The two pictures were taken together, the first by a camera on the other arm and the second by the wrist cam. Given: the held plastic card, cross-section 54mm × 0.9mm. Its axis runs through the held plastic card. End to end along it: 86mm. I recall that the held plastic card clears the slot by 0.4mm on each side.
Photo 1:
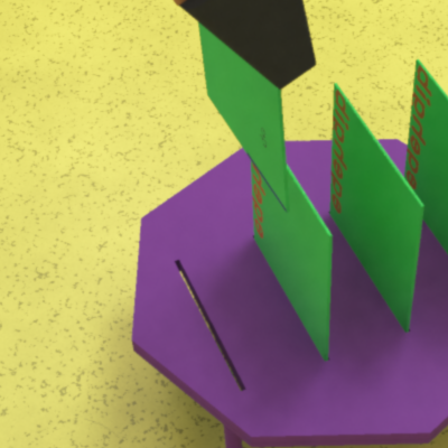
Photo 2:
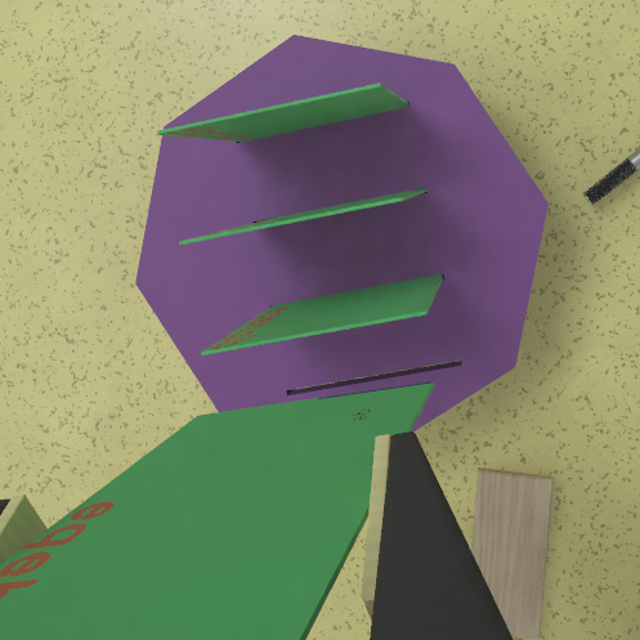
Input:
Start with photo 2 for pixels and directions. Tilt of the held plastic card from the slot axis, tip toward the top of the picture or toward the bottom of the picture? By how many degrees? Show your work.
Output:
Tip at (312, 400)
50 mm back along its center line: (194, 525)
If it were straight, that would be at (222, 517)
The difference has a component of 9.6 px toward the bottom of the picture
At about 6.88 px/mm, that's 9.6 / 6.88 = 1.4 mm
Its rear end leans asin(1.4 / 50) = 2° that way, so its tip points toward the top of the picture
So: 2 degrees up

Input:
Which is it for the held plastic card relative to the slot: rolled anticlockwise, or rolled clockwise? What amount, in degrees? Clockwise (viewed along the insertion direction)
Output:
0 degrees

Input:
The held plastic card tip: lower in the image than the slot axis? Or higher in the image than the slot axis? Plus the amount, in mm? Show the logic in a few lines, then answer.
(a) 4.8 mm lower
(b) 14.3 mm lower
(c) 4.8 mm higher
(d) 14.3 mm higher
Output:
Tip at (312, 400), slot at (373, 378)
Gap along the axis ≈ 62.8 mm
Pushed straight in, it lands at (365, 331)
Its miss has a component of 46.8 px toward the top of the picture
Scale that way ≈ 3.28 px/mm
Offset = 46.8 / 3.28 = 14.3 mm
So: d

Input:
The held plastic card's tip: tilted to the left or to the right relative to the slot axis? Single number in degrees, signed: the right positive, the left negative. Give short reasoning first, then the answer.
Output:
Tip at (312, 400)
50 mm back along its center line: (194, 525)
If it were straight, that would be at (222, 517)
The difference has a component of 29.3 px to the left
At about 6.73 px/mm, that's 29.3 / 6.73 = 4.4 mm
Its rear end leans asin(4.4 / 50) = 5° that way, so its tip points to the right
So: 5
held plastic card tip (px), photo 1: (246, 150)
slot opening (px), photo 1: (208, 322)
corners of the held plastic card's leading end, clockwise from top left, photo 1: (209, 98), (212, 97), (287, 208), (284, 209)
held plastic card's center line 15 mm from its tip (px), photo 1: (241, 101)
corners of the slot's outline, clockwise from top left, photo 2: (288, 390), (458, 360), (459, 365), (289, 395)
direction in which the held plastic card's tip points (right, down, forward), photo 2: [0.18, -0.05, 0.98]
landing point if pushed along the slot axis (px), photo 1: (254, 309)
